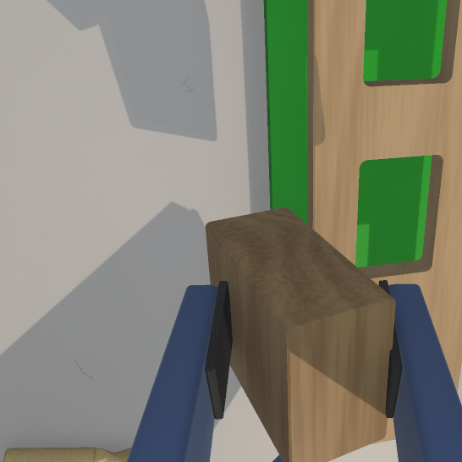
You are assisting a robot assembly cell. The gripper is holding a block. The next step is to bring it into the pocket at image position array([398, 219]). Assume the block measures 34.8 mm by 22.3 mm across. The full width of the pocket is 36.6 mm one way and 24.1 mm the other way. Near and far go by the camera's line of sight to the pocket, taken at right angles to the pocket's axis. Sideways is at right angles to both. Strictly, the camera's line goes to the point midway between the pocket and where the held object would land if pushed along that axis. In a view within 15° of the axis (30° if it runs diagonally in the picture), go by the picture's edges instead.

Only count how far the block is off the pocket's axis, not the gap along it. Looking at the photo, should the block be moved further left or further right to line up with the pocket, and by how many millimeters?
Further right, 42.0 mm
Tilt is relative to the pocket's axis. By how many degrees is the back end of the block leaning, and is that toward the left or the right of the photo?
12°, toward the right.
